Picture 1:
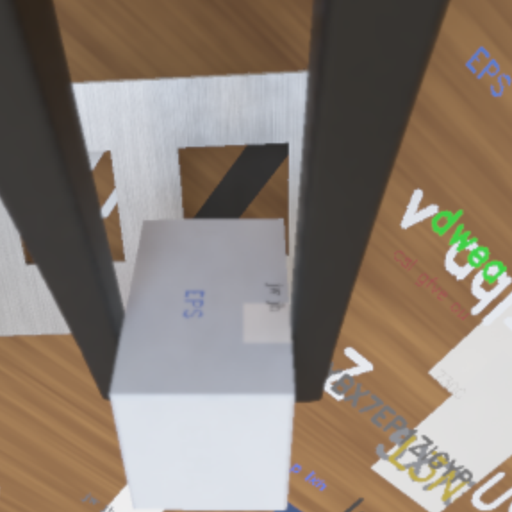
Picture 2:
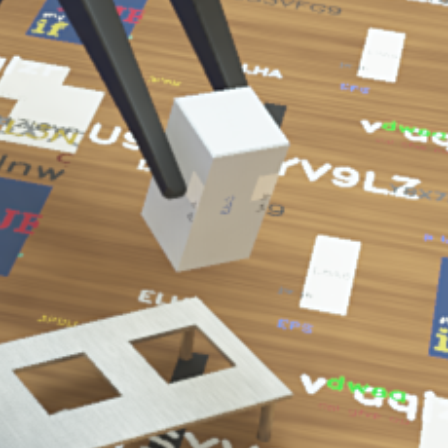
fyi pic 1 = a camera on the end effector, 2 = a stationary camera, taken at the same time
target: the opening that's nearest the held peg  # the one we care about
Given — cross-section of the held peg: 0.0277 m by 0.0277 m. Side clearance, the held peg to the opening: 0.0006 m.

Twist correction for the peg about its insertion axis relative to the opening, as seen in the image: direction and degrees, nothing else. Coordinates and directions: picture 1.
counterclockwise 2°
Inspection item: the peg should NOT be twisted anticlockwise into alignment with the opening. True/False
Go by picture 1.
False
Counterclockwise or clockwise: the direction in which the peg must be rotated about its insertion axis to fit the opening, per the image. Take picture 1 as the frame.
counterclockwise
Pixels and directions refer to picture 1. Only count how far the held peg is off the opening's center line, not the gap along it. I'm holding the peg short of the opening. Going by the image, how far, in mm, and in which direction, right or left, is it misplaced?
3 mm, left
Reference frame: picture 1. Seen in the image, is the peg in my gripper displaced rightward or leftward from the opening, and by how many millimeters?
Leftward, 3 mm
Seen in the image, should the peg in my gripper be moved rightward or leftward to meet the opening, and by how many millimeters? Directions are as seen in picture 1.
Rightward, 3 mm
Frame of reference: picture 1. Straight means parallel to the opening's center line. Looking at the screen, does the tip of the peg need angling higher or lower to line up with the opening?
Lower
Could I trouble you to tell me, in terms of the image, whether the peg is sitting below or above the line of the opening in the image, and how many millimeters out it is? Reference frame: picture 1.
Below, 3 mm
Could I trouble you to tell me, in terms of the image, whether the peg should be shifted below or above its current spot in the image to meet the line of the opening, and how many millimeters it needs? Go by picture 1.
Above, 3 mm
